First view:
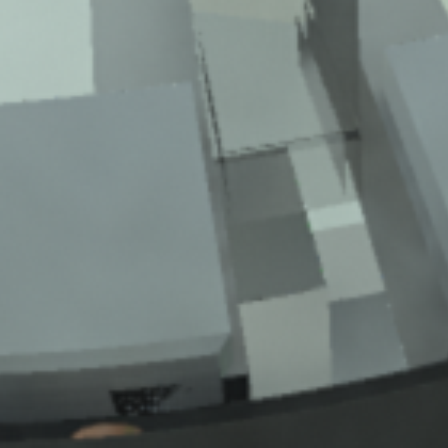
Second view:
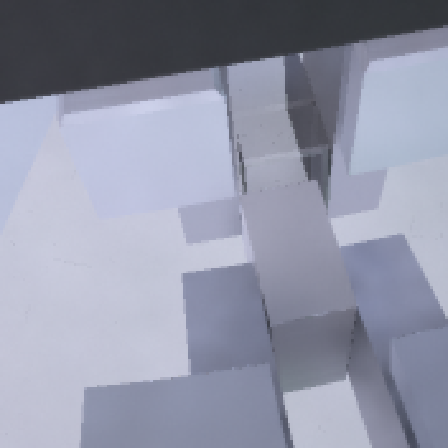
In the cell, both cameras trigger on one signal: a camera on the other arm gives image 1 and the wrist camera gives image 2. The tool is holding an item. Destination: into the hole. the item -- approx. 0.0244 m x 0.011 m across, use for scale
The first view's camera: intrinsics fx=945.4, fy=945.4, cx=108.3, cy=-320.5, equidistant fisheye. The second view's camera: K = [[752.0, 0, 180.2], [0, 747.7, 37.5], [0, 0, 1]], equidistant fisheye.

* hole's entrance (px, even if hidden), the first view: (268, 134)
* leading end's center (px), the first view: (258, 219)
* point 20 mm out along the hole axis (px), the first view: (277, 249)
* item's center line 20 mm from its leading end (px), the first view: (270, 322)
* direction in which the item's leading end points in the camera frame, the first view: [-0.16, -0.96, -0.21]
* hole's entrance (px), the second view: (285, 209)
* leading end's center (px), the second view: (280, 234)
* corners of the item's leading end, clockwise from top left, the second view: (238, 194), (316, 178), (314, 267), (248, 281)
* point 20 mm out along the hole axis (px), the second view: (312, 314)
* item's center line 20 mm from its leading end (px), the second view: (311, 350)
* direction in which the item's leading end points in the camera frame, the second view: [-0.14, -0.64, 0.76]
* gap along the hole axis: 8 mm
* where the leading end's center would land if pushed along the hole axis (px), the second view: (269, 192)
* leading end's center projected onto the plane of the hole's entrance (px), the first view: (254, 168)
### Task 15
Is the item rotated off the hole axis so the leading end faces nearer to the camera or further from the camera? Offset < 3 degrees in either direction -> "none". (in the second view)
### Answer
none
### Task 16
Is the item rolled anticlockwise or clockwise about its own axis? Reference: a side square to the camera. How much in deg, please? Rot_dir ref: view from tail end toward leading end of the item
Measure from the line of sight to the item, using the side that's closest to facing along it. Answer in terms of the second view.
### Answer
clockwise, 7 degrees
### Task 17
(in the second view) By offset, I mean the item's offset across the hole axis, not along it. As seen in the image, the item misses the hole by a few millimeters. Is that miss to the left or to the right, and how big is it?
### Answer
To the left, 2 mm
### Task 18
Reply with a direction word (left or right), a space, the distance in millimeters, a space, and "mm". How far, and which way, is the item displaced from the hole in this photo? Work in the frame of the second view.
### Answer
left 2 mm
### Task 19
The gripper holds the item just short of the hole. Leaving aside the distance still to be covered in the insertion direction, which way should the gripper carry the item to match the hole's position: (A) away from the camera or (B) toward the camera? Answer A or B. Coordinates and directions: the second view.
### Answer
A
